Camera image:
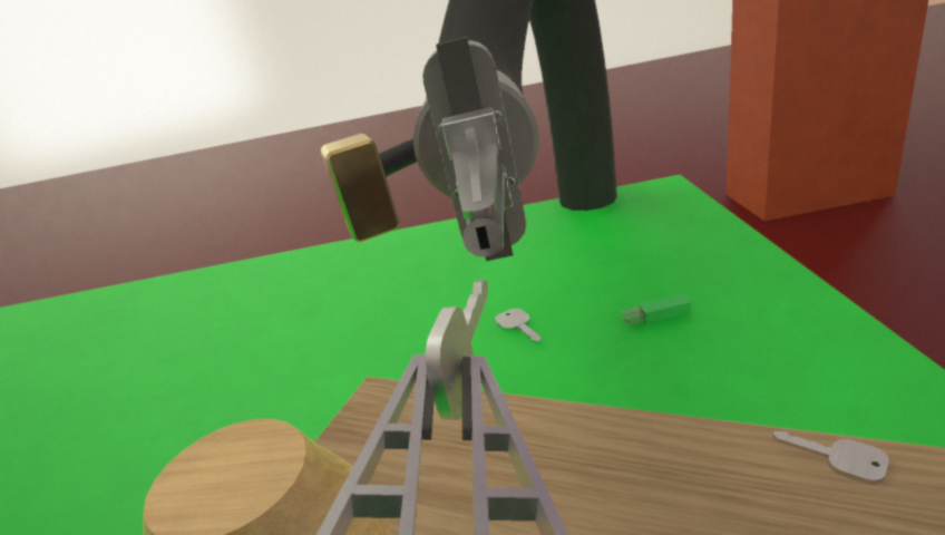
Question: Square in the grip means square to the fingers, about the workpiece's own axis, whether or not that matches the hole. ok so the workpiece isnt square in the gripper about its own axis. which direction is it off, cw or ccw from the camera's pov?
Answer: ccw
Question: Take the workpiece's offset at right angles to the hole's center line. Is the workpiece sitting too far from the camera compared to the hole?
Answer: Yes
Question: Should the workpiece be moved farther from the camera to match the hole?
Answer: No
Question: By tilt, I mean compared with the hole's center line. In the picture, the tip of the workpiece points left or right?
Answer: right
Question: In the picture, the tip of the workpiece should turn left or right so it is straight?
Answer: left
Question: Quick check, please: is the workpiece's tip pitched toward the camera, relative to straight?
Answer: Yes
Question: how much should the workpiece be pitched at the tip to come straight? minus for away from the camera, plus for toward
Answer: -5°
